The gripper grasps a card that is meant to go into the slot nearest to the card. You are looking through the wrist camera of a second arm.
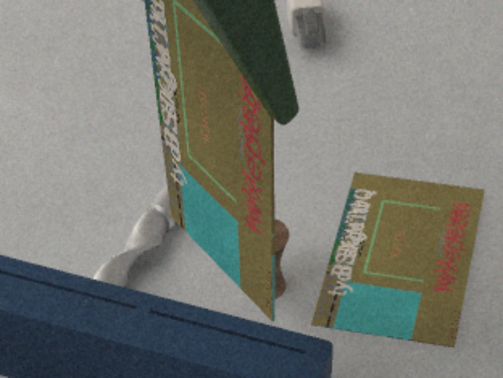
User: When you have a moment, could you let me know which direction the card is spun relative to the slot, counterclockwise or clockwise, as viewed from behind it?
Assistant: Clockwise

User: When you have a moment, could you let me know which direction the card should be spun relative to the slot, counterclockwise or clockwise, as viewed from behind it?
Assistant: Counterclockwise
